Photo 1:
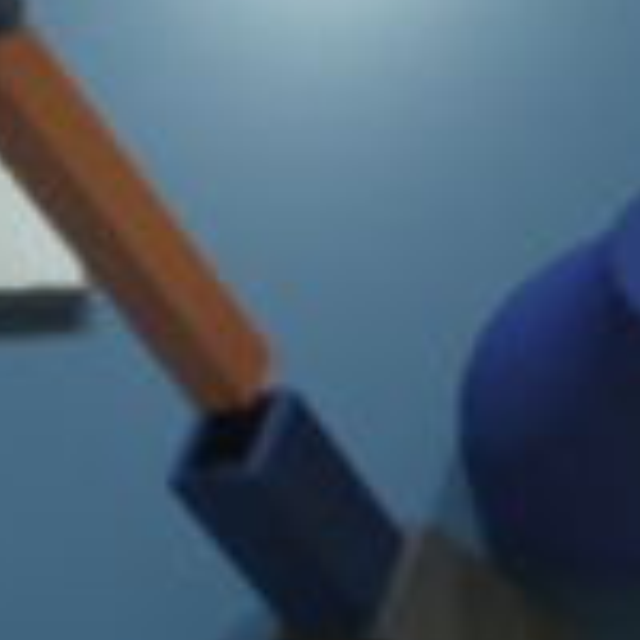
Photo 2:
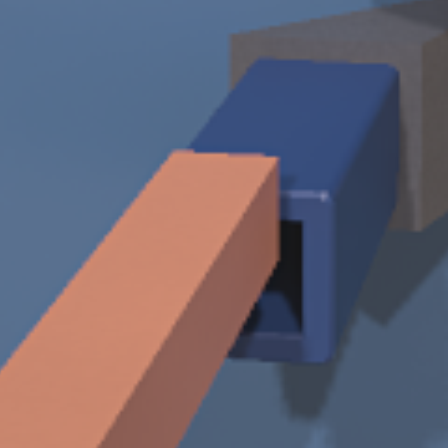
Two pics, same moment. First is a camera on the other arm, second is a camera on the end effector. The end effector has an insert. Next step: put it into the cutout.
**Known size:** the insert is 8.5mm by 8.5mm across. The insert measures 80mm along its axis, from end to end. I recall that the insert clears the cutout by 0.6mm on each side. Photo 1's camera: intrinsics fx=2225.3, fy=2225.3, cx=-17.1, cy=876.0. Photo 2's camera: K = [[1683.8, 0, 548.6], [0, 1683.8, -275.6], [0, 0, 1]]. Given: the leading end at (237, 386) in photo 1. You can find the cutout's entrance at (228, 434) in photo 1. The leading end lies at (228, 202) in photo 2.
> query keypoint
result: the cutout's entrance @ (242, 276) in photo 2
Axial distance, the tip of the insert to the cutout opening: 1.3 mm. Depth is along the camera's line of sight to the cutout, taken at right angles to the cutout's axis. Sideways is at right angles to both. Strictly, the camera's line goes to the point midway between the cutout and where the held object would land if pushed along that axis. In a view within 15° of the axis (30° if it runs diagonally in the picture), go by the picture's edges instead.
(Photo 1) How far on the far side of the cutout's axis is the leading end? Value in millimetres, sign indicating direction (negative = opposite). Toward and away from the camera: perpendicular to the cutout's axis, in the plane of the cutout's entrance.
5

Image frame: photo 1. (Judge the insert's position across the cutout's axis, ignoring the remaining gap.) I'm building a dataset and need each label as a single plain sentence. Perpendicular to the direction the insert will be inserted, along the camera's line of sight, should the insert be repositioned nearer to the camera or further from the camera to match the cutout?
It should be repositioned nearer to the camera.

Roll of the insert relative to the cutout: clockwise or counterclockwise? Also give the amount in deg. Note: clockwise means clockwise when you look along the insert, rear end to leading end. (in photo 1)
0°

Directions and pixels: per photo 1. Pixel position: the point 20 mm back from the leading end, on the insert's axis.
(154, 277)

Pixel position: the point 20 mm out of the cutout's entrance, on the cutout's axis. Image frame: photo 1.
(144, 327)

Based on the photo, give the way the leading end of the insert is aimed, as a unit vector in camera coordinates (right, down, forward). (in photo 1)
[0.58, 0.52, 0.63]

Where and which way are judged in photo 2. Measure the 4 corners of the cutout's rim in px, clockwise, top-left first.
(183, 216), (301, 223), (301, 336), (184, 329)

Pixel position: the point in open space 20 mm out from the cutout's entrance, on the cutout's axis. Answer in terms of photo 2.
(166, 409)

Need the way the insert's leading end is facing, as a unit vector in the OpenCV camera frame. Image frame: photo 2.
[0.08, -0.14, 0.99]

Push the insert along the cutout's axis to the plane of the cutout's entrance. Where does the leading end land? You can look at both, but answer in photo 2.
(232, 195)

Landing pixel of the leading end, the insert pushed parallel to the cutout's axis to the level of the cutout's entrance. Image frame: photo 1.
(242, 393)
